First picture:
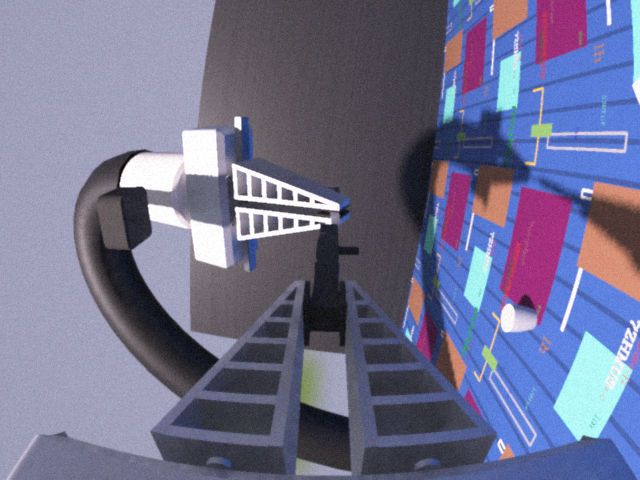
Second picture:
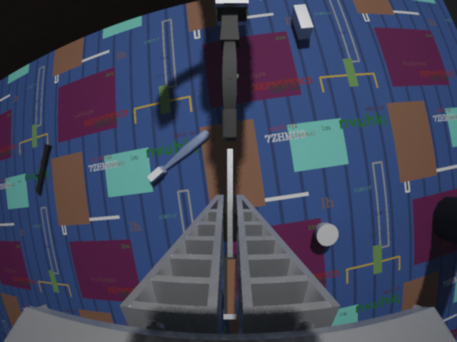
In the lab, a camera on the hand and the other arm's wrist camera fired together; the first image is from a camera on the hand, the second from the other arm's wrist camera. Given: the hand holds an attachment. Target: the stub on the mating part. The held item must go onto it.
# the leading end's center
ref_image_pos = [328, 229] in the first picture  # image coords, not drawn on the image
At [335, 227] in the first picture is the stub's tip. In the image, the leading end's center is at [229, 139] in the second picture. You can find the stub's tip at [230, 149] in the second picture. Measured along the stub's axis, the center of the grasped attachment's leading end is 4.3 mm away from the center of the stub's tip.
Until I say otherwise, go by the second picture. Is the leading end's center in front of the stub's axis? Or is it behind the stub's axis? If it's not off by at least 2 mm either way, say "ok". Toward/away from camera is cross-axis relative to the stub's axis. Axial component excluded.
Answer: In front
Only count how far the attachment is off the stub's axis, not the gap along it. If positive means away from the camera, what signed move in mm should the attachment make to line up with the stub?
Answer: +3.9 mm
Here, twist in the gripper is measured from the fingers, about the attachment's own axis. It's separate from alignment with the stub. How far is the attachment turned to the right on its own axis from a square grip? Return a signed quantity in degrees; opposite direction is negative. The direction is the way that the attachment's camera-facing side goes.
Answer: -1
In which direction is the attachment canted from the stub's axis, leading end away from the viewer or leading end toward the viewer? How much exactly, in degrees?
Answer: Away, 1°
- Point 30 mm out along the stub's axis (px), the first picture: [337, 248]
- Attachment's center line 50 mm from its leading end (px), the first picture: [326, 270]
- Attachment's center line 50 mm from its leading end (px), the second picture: [229, 47]
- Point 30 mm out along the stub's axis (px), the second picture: [230, 92]
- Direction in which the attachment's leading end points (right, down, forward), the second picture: [0.00, 1.00, -0.05]
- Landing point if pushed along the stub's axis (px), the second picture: [229, 148]
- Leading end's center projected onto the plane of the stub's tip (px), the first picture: [328, 227]
